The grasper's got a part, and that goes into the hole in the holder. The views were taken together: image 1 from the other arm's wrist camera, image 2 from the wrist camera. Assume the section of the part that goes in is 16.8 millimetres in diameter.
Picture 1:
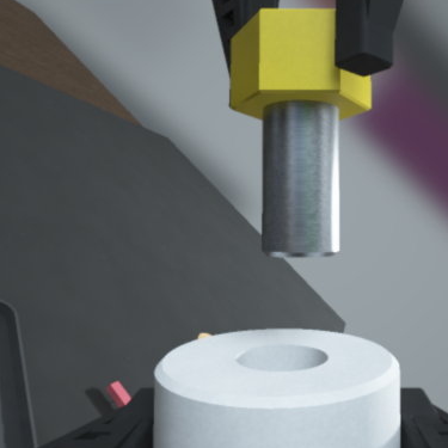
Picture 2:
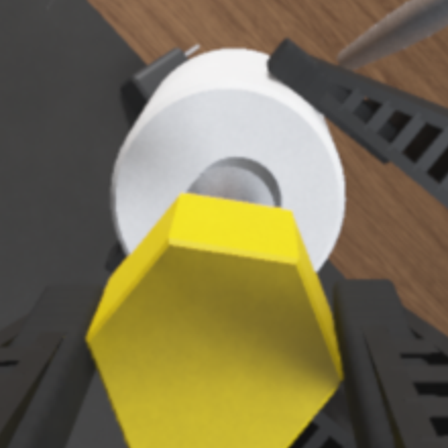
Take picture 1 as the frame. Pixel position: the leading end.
(300, 255)
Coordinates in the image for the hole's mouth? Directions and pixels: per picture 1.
(282, 356)
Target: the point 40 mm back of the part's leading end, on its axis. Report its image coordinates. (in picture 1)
(300, 74)
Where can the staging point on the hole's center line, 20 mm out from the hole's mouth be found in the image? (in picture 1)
(282, 258)
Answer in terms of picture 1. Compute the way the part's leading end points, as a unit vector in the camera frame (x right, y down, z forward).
[0.00, 1.00, -0.06]
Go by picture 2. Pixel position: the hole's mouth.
(236, 201)
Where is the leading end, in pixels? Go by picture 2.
(228, 210)
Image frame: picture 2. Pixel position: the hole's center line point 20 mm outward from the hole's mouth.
(233, 240)
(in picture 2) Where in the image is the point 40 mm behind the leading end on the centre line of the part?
(218, 324)
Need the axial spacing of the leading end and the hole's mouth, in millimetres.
20.4 mm
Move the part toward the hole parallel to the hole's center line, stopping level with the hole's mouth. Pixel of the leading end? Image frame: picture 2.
(231, 174)
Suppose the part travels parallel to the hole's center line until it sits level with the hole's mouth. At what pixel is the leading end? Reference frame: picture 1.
(300, 350)
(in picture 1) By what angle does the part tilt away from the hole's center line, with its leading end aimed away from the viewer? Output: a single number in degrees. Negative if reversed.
0
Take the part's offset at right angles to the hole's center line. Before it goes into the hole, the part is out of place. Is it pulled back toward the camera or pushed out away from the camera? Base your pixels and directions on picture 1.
Pushed out
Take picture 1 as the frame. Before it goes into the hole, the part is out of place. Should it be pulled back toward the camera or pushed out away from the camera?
Pulled back
